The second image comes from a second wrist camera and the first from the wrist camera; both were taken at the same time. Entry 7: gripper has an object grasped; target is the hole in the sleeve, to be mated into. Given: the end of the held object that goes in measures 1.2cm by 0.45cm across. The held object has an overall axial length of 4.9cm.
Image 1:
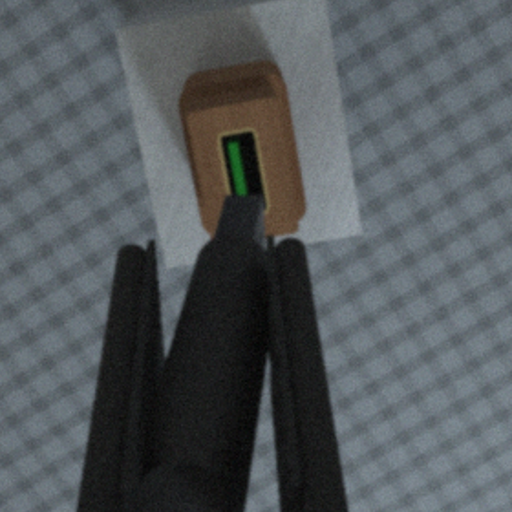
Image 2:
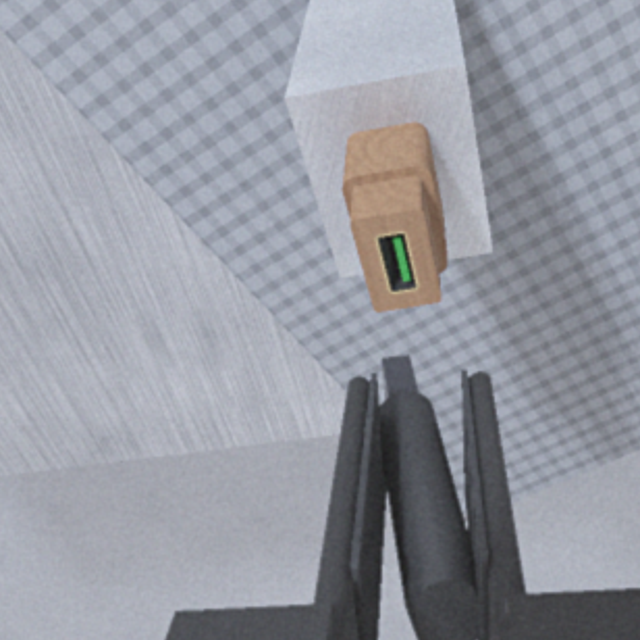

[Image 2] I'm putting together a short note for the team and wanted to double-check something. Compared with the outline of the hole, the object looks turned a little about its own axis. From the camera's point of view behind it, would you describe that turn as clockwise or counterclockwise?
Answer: Clockwise

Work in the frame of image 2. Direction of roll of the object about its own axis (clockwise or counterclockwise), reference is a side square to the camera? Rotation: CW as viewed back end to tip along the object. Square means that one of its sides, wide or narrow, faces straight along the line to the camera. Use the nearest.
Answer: clockwise

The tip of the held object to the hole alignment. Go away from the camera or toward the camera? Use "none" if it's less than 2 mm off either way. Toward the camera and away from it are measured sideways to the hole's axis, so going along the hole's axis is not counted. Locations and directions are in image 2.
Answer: none

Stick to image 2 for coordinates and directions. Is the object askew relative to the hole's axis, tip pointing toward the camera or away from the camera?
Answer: away

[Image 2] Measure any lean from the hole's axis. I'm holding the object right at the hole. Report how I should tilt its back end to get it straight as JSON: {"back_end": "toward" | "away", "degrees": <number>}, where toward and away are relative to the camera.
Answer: {"back_end": "away", "degrees": 11}

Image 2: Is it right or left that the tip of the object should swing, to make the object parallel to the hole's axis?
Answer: right

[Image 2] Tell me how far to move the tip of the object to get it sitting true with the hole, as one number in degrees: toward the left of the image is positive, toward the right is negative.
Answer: -6°
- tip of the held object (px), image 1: (246, 239)
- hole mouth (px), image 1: (243, 173)
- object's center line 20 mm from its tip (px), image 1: (227, 327)
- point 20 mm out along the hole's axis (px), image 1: (245, 205)
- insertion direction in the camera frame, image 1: [-0.03, -0.29, 0.96]
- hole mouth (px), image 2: (397, 263)
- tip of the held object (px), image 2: (398, 388)
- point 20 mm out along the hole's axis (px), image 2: (397, 327)
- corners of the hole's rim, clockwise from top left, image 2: (376, 237), (404, 232), (417, 288), (391, 292)
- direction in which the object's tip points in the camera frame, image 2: [-0.17, -0.50, 0.85]
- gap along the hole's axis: 36.1 mm
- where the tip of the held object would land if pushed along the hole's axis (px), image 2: (397, 262)
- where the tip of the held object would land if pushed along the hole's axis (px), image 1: (244, 174)

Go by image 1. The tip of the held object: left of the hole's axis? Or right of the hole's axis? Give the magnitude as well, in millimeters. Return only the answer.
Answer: 0.0 mm
